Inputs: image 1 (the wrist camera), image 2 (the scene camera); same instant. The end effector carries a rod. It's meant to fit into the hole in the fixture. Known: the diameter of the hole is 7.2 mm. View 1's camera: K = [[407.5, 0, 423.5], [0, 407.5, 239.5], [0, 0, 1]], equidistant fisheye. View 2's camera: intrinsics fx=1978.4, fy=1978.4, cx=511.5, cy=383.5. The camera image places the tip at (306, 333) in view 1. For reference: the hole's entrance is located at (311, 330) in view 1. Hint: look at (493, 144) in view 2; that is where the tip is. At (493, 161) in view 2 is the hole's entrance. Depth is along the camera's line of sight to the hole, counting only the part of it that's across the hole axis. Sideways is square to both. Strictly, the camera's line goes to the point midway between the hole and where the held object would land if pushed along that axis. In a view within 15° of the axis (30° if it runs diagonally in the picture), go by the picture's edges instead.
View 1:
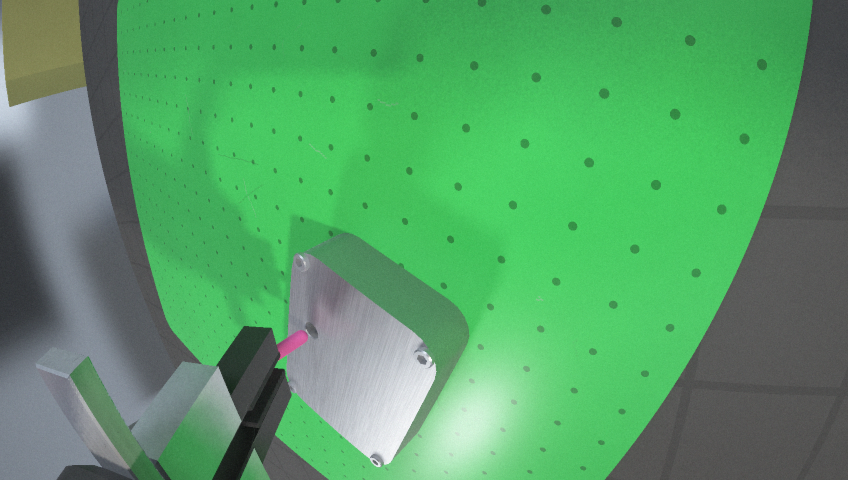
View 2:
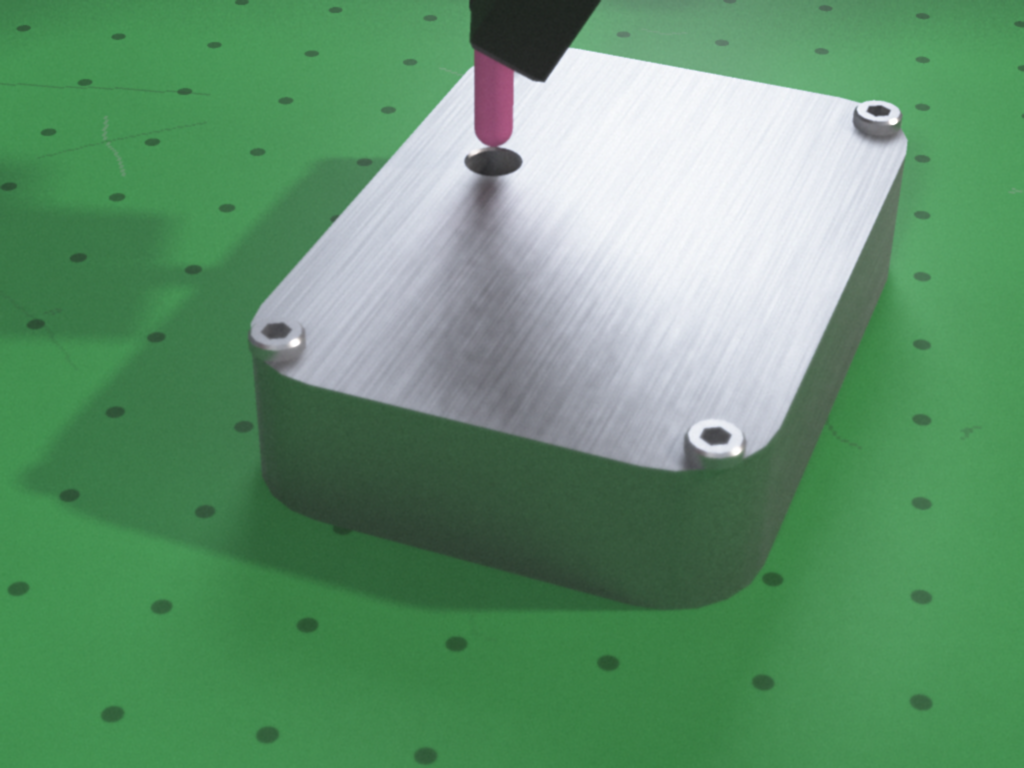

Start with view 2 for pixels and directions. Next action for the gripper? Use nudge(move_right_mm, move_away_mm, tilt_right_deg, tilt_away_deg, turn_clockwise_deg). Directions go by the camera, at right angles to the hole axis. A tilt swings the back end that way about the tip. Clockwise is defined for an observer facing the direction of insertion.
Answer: nudge(0.0, 0.0, 0, 0, 0)

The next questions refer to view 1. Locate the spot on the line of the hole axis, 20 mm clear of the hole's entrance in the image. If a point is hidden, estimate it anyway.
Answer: (270, 356)

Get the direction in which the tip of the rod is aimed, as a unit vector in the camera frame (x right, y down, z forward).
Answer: [0.56, -0.35, 0.75]

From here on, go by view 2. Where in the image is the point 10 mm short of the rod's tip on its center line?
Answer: (493, 76)

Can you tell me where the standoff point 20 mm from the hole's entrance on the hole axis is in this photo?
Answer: (494, 24)

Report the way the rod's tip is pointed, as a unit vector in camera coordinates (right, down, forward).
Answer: [-0.01, 0.81, 0.59]

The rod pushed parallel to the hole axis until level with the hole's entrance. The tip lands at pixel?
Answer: (493, 161)

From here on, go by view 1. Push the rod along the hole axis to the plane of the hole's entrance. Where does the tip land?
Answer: (311, 330)
